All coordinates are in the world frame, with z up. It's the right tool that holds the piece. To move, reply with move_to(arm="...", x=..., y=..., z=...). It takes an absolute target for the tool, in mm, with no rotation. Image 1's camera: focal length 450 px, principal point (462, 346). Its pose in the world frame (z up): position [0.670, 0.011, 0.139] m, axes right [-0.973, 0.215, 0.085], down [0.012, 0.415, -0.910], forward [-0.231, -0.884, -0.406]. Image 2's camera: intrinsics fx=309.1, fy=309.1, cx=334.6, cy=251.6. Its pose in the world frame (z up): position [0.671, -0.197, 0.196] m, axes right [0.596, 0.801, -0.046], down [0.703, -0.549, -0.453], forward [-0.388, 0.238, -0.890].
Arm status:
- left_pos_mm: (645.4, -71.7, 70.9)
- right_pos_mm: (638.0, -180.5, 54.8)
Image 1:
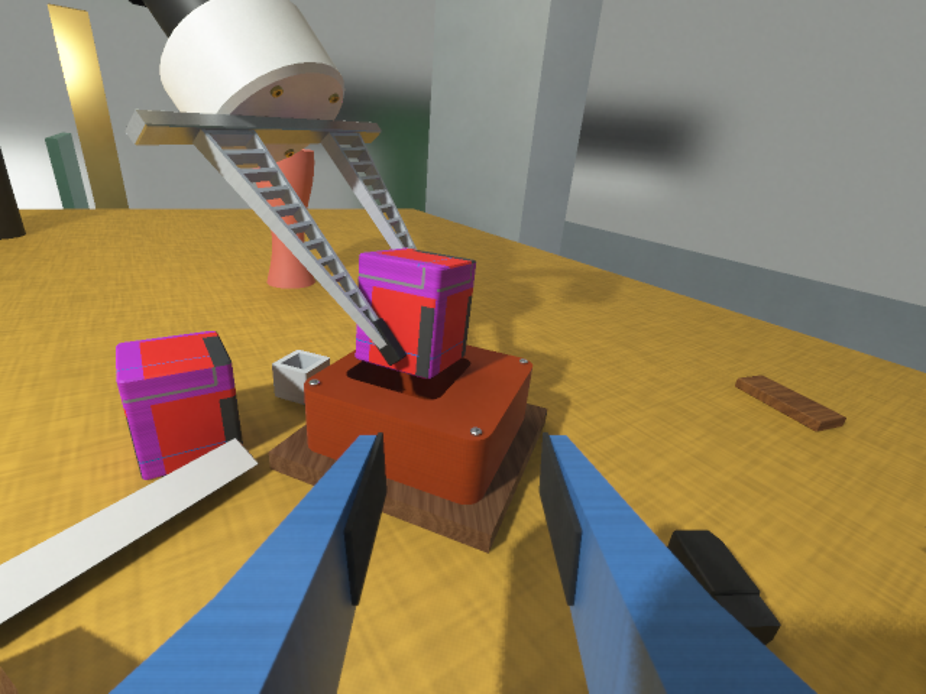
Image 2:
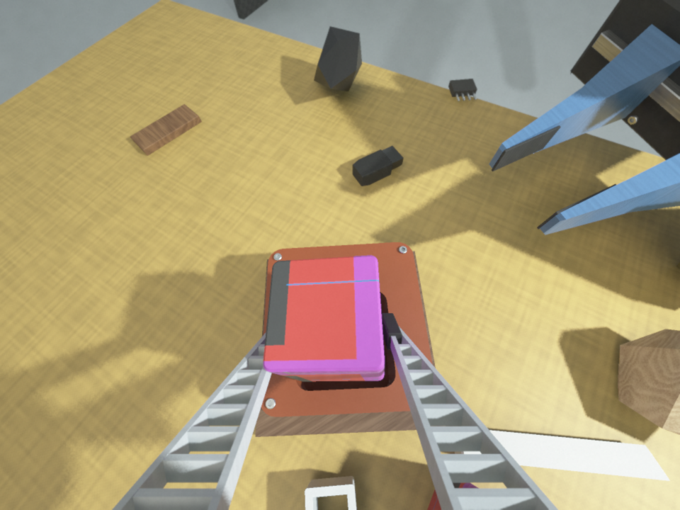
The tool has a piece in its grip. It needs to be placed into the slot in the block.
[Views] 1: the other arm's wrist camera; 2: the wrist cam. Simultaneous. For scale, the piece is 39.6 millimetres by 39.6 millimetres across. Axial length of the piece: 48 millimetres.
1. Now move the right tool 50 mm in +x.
move_to(arm="right", x=688.0, y=-180.5, z=54.8)
